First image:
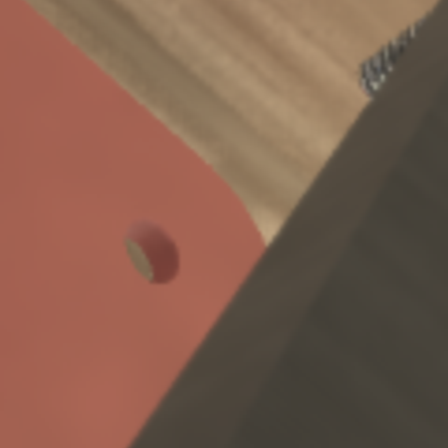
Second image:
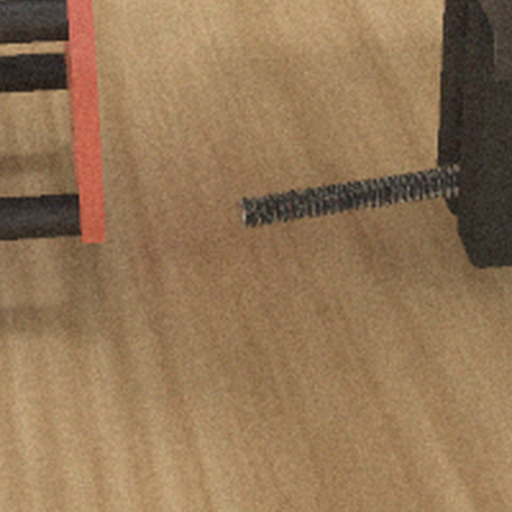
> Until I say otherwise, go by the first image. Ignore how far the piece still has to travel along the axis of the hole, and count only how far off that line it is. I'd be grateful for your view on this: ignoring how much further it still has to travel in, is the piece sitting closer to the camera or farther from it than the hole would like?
farther
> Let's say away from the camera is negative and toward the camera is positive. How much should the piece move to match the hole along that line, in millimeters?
+9.8 mm
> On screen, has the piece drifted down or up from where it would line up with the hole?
Up
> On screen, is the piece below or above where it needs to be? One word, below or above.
above
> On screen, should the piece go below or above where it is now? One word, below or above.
below
